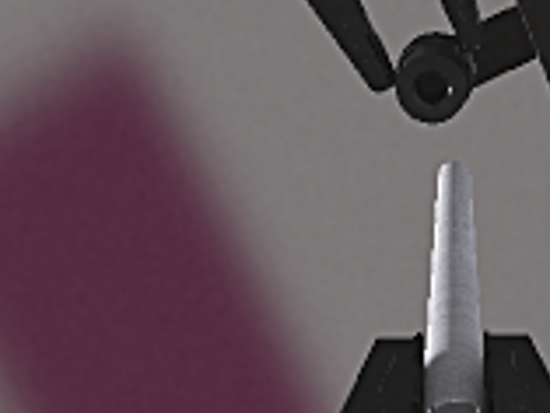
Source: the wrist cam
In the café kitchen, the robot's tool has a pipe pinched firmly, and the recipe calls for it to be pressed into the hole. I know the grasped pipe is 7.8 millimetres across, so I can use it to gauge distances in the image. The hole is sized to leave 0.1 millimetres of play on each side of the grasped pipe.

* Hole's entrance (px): (431,89)
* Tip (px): (454,176)
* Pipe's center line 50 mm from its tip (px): (454,237)
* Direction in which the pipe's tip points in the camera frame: [-0.01, -0.34, 0.94]
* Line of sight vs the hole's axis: 14 degrees
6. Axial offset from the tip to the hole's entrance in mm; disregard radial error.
Unclear from nearly end-on: probably 0 to 12 mm. A side view would settle it.
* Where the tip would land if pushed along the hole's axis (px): (455,168)
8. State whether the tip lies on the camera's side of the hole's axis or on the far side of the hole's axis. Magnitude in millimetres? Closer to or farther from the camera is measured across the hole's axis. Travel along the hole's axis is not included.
Far side, 20 mm
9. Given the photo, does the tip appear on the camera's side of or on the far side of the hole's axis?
Far side
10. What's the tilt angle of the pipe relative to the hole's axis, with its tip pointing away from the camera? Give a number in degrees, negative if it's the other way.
5
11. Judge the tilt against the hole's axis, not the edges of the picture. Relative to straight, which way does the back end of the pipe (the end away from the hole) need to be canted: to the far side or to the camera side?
Far side
